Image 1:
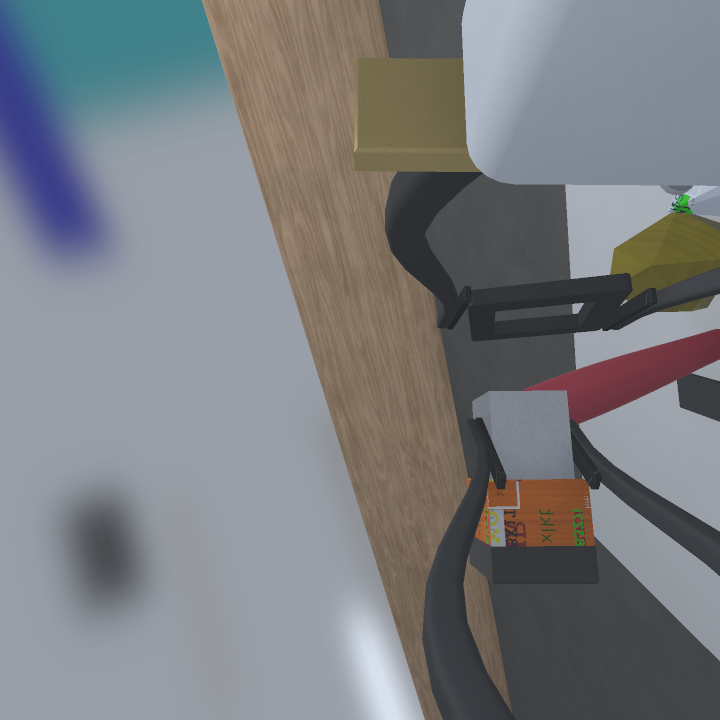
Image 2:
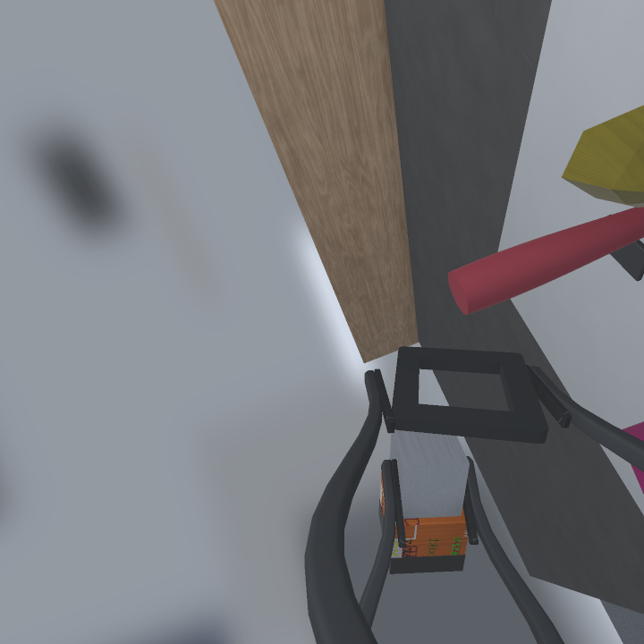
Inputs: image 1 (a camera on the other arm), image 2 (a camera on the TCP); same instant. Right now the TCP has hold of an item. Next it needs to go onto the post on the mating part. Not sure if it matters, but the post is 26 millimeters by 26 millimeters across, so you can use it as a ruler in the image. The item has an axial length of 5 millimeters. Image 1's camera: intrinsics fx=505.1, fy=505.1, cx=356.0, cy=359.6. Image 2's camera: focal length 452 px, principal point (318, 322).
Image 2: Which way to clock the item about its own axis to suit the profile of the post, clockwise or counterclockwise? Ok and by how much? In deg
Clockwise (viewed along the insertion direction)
14° counterclockwise
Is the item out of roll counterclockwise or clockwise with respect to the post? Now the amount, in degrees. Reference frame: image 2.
14° clockwise
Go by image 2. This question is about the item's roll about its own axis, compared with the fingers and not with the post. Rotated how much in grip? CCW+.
-14°
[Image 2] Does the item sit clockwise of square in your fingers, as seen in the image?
Yes
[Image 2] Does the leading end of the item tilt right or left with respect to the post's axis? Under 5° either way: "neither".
neither
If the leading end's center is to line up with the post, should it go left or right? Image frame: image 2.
left
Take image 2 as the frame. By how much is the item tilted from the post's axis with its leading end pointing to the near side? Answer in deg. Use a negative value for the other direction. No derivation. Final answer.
-1
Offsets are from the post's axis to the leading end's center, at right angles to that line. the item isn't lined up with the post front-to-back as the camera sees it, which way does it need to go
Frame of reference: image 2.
back, away from the camera
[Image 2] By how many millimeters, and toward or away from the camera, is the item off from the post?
2 mm toward the camera.
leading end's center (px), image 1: (540, 319)
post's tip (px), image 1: (516, 396)
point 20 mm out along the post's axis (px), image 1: (512, 342)
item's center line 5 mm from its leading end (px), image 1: (538, 306)
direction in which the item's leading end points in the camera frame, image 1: [0.03, 0.98, -0.21]
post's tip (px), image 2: (428, 442)
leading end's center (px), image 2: (461, 394)
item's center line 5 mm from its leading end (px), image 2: (462, 383)
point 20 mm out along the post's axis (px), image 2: (432, 402)
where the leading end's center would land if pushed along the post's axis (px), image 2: (453, 449)
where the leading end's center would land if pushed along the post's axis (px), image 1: (546, 394)
